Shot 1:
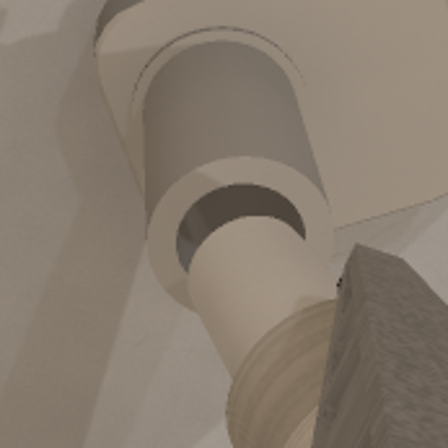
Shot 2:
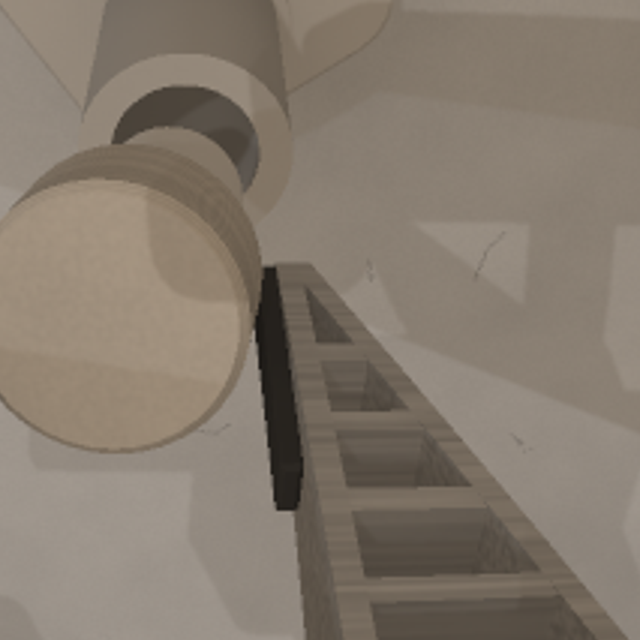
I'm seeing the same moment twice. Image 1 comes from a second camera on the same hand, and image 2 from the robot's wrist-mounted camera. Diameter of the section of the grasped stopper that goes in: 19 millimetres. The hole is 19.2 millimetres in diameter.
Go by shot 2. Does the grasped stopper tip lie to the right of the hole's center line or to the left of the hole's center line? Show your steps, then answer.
Tip at [171, 197], hole at [185, 154]
Gap along the axis ≈ 11.5 mm
Pushed straight in, it lands at [173, 157]
Its miss has a component of 11.6 px left
Scale that way ≈ 7.79 px/mm
Offset = 11.6 / 7.79 = 1.5 mm
Answer: left
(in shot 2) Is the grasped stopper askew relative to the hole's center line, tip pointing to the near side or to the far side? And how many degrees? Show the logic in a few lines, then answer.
Tip at [171, 197]
30 mm back along its center line: [132, 269]
If it were straight, that would be at [163, 329]
The difference has a component of 53.4 px to the near side
At about 8.38 px/mm, that's 53.4 / 8.38 = 6.4 mm
Its tail end leans asin(6.4 / 30) = 12° that way, so its tip points to the far side
Answer: 12° to the far side
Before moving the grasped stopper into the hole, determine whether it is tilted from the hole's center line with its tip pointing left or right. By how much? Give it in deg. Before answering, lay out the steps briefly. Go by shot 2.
Tip at [171, 197]
30 mm back along its center line: [132, 269]
If it were straight, that would be at [163, 329]
The difference has a component of 33.2 px left
At about 9.78 px/mm, that's 33.2 / 9.78 = 3.4 mm
Its tail end leans asin(3.4 / 30) = 7° that way, so its tip points right
Answer: 7° right
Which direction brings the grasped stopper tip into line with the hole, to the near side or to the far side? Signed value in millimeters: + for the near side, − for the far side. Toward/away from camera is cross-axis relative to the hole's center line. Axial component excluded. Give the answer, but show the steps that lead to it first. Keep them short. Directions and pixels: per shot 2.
Shot 2: tip at [171, 197], hole at [185, 154]
Shot 1: tip at [248, 273], hole at [241, 241]
Let g be the gap along the axis, d the offset away from shot 2's camera, and s the offset to the right in shot 2
s ≈ -1.5 mm
In shot 2 it looks 5.4 mm out along the axis: 0.42 g + 0.91 d + 0.01 s = 5.4
In shot 1 it looks 4.4 mm out along the axis: 0.5 g - 0.41 d + 0.76 s = 4.4
Solving: g = 11.6 mm, d = 0.6 mm
Answer: +0.6
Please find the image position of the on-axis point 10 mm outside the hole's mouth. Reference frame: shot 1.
[247, 277]
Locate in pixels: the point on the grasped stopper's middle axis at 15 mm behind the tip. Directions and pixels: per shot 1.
[285, 327]
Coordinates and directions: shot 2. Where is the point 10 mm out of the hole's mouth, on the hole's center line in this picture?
[183, 188]
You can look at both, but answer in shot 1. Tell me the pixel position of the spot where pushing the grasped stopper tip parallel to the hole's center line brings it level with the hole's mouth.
[241, 232]
